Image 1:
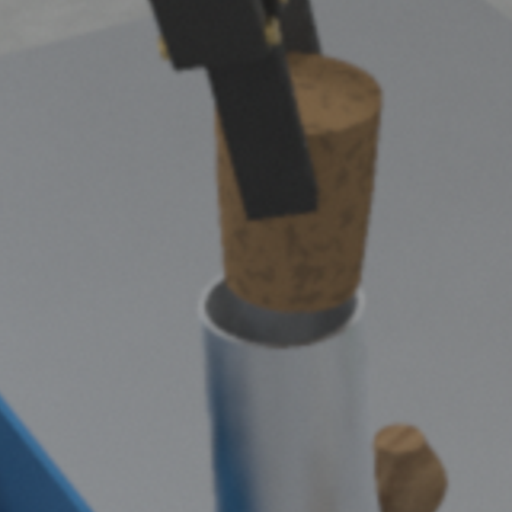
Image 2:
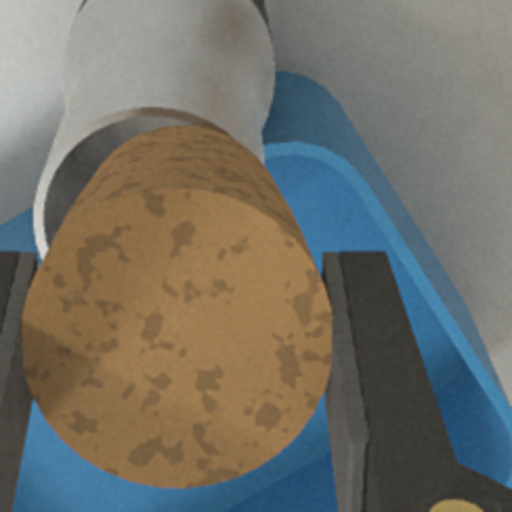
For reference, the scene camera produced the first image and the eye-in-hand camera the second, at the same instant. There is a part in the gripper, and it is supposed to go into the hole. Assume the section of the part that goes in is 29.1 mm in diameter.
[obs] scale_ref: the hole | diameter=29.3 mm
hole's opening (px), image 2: (152, 221)
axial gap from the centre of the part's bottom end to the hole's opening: 9 mm
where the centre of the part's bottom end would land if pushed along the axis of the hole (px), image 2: (183, 200)
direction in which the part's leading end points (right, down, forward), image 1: [0.05, 0.90, 0.44]
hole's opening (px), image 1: (281, 302)
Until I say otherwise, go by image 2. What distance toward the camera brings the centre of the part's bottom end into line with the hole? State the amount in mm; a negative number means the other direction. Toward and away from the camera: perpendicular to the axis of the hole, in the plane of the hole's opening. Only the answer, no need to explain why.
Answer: -3
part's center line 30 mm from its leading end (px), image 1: (296, 138)
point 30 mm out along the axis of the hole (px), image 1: (271, 167)
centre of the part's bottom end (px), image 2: (182, 224)
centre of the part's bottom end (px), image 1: (292, 275)
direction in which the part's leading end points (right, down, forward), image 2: [-0.01, -0.15, 0.99]
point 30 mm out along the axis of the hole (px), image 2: (141, 318)
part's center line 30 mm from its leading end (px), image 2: (178, 306)
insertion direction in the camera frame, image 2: [0.00, -0.23, 0.97]
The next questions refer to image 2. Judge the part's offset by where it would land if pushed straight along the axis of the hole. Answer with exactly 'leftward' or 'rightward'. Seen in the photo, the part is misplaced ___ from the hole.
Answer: rightward
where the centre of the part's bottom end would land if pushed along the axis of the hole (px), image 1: (294, 314)
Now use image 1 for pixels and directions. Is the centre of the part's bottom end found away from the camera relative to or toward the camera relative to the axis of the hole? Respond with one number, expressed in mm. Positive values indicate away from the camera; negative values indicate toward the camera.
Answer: -5
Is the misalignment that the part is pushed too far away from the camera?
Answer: No
